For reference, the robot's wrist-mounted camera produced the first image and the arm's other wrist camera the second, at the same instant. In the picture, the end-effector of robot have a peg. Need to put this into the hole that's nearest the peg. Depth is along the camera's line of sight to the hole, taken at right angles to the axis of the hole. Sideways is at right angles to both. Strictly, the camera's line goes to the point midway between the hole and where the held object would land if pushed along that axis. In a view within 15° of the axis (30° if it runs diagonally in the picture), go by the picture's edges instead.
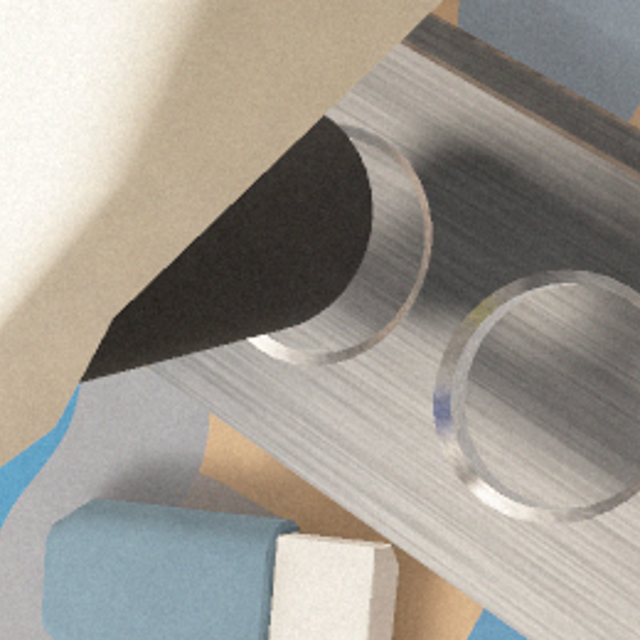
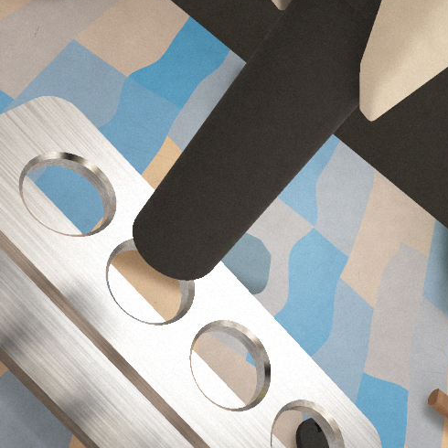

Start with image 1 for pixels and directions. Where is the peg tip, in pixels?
(262, 217)
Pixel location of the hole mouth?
(318, 246)
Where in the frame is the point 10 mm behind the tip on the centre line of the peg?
(222, 222)
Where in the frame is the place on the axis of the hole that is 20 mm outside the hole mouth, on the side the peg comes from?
(235, 242)
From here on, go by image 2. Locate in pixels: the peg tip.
(176, 240)
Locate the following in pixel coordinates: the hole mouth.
(152, 280)
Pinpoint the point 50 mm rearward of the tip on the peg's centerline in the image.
(277, 115)
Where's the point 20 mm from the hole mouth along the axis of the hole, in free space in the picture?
(187, 248)
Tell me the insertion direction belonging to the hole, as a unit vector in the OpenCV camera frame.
[-0.64, 0.50, 0.58]
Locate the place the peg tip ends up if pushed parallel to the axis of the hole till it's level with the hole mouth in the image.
(133, 280)
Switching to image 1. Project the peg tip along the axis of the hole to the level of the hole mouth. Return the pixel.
(362, 223)
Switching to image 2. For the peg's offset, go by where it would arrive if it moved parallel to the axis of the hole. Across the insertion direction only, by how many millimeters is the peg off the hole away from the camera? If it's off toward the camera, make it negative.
-4.7 mm
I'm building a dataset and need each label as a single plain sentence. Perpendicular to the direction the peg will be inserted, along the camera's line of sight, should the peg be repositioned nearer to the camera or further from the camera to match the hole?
It should be repositioned further from the camera.
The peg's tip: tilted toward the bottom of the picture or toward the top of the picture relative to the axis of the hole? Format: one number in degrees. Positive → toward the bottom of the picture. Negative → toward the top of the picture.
6
